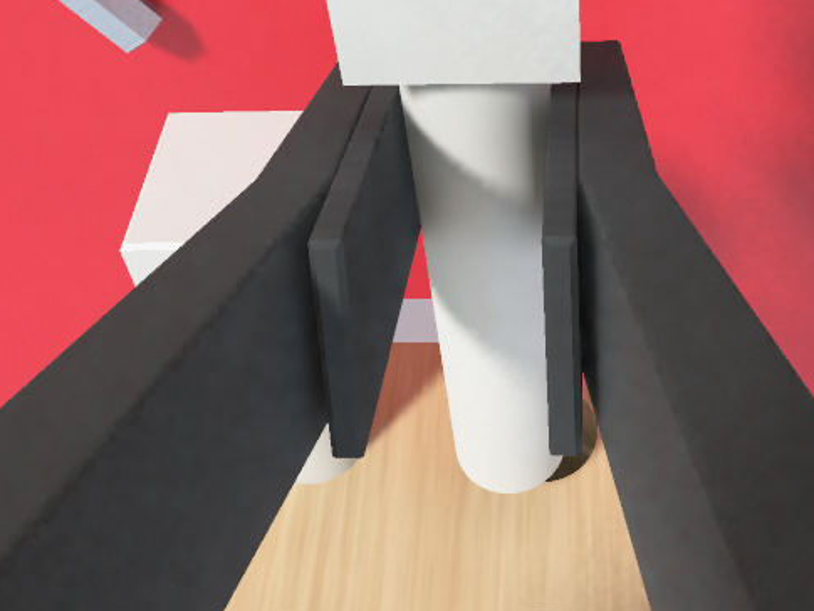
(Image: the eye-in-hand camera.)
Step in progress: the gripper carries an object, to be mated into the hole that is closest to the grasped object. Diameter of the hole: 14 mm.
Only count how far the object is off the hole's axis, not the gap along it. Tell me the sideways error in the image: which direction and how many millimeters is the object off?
Left, 4.3 mm

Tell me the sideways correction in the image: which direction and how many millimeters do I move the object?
Right, 4.3 mm

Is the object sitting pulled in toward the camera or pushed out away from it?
Pulled in toward the camera, 4.4 mm.

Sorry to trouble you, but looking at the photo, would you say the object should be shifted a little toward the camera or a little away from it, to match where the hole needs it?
away

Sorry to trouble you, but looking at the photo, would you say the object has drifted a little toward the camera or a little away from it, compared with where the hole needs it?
toward
